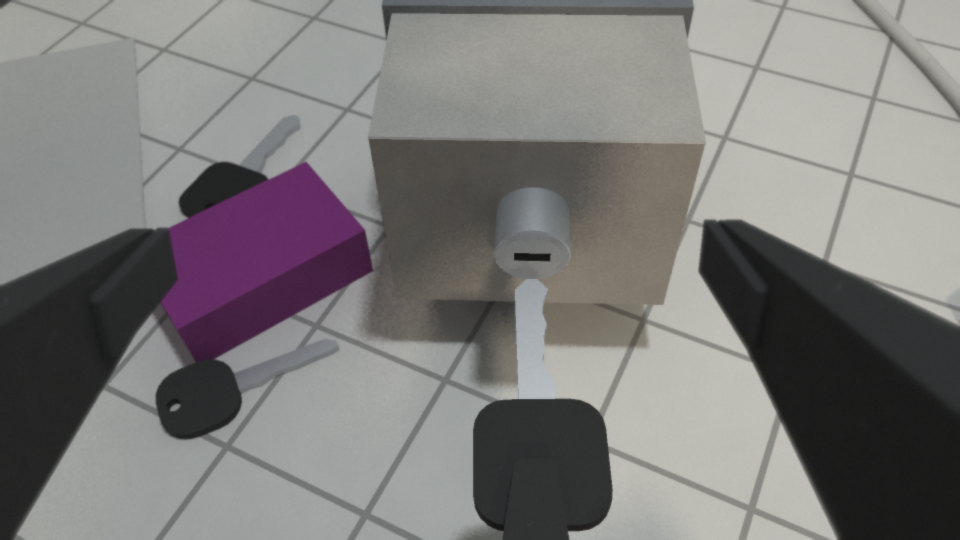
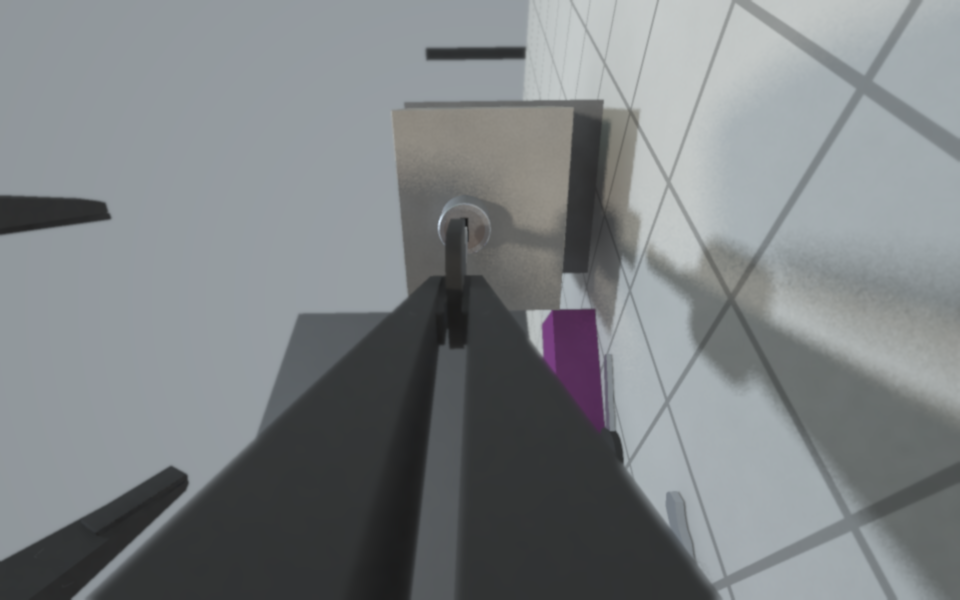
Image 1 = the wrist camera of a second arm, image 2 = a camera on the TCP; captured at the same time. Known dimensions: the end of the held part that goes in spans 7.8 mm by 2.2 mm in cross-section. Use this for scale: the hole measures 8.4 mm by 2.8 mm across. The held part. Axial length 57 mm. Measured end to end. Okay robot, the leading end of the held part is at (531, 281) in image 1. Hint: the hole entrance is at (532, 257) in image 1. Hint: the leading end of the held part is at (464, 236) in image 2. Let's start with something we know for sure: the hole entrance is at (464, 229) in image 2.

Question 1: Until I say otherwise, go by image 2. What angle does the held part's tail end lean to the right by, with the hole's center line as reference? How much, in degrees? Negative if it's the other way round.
-1

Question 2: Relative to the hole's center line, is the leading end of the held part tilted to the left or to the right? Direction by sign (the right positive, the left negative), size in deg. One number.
1

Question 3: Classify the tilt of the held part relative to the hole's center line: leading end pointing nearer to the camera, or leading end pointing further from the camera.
further

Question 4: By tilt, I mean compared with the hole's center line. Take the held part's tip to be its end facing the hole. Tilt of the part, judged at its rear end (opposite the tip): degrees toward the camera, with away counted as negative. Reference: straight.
3°

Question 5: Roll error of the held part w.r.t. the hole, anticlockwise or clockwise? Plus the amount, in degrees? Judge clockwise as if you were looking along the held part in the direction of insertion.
0°

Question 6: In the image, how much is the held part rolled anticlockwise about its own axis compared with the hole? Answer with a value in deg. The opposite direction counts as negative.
0

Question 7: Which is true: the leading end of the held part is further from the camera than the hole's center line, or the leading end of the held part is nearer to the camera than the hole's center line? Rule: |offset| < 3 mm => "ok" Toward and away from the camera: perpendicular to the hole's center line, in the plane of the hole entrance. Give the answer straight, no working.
ok
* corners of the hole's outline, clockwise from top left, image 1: (514, 252), (550, 253), (550, 261), (514, 260)
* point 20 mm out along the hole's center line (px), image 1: (531, 328)
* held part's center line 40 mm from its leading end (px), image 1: (539, 442)
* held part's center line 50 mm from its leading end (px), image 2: (456, 290)
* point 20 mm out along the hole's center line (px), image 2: (462, 248)
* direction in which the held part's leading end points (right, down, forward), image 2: [0.00, -0.37, 0.93]
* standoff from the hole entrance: 7.2 mm
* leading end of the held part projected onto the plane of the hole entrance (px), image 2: (464, 230)
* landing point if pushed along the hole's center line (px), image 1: (531, 257)

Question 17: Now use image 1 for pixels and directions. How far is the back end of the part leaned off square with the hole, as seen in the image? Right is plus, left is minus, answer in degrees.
3°

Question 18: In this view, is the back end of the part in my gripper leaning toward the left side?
No
